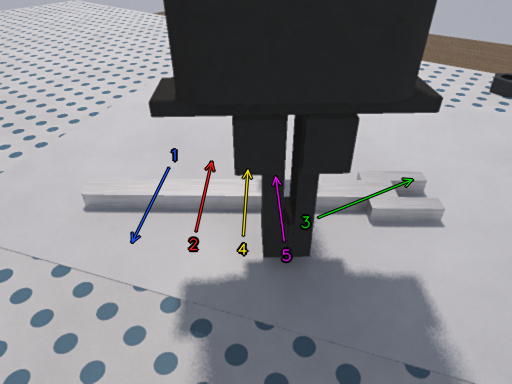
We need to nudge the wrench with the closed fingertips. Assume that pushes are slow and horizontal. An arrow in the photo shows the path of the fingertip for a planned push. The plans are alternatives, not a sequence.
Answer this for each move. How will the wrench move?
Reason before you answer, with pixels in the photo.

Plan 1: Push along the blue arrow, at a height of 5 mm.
Center of mass: (272, 194)
Path: (168, 168) to (132, 241)
Looking along the push, its line passes 65 mm right of the center of mass.
Pushing on the right turns it counterclockwise.
Answer: It slides, and turns counterclockwise by about 30° (seen from above).

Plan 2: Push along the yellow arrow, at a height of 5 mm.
Center of mass: (272, 194)
Path: (243, 235) to (247, 170)
Looking along the push, its line passes 15 mm left of the center of mass.
Pushing on the left turns it clockwise.
Answer: It slides, and turns clockwise by about 25° (seen from above).

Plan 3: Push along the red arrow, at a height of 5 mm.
Center of mass: (272, 194)
Path: (196, 231) to (211, 162)
Looking along the push, its line passes 38 mm left of the center of mass.
Pushing on the left turns it clockwise.
Answer: It slides, and turns clockwise by about 30° (seen from above).
